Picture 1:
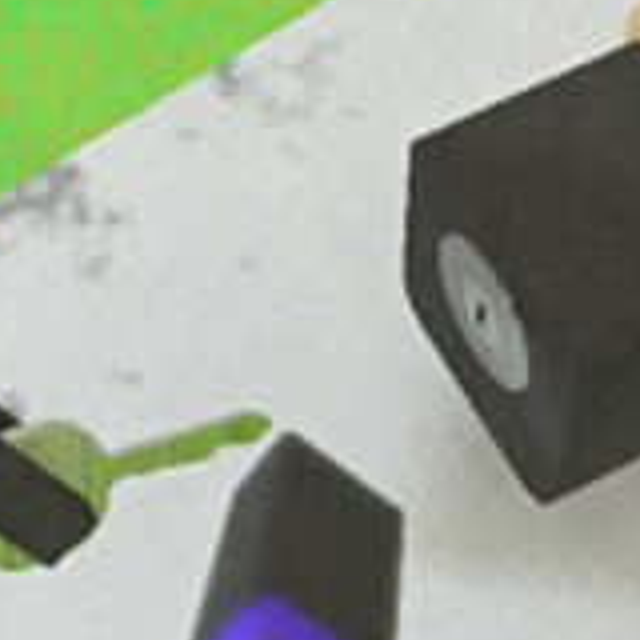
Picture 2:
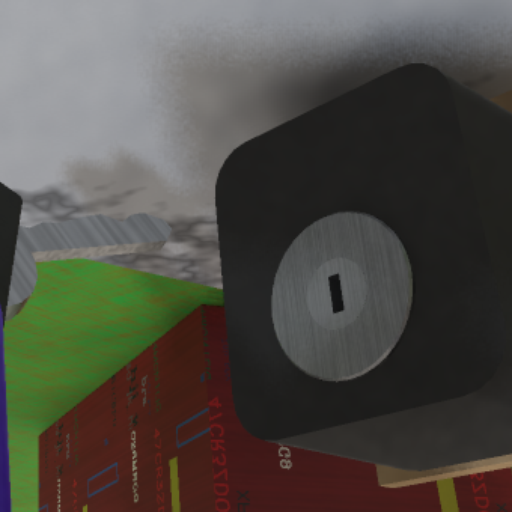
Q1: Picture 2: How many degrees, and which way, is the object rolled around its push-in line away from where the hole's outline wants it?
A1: 28° counterclockwise.
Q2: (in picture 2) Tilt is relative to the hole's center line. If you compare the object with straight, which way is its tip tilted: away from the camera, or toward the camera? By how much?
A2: Away from the camera, 9 degrees
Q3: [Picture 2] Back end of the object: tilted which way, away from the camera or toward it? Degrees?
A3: Toward the camera, 9°
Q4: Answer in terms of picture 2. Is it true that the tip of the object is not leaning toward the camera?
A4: Yes
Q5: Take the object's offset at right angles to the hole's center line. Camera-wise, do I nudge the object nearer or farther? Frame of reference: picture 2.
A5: nearer
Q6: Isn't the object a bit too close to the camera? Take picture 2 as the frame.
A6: No
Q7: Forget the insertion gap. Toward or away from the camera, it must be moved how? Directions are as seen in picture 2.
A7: Toward the camera
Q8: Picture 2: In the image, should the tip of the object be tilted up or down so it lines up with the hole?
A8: down
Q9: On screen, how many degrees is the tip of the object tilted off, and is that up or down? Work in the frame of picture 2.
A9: 15°, up
